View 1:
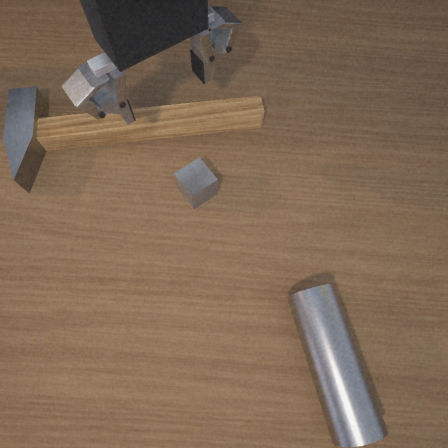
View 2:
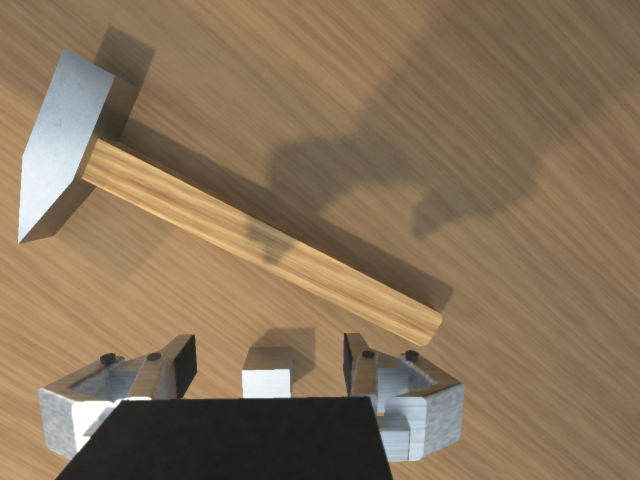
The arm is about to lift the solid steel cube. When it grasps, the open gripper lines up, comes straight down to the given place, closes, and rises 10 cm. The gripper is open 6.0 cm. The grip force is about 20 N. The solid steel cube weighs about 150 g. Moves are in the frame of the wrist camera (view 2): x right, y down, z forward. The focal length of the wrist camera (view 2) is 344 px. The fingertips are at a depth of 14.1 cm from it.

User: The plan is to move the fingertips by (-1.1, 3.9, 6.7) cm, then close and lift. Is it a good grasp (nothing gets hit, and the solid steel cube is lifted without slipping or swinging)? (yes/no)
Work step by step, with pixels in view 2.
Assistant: Open fingertips: (217, 381) and (317, 380)
Their height above the table: 1.4 cm
Way in: clear.
The fingers overlap it by 1.3 cm from their tips.
Width at the pads: 2.6 cm
Once gripped, the pads press on it head-on.
Weight: about 150 g
Center of mass: (269, 378), 0.2 cm horizontally from the middle of where it's gripped
The pads can hold that.
Answer: yes

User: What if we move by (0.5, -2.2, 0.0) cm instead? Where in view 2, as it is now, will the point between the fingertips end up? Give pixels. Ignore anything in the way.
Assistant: (282, 297)

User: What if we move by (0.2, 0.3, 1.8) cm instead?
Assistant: (280, 346)
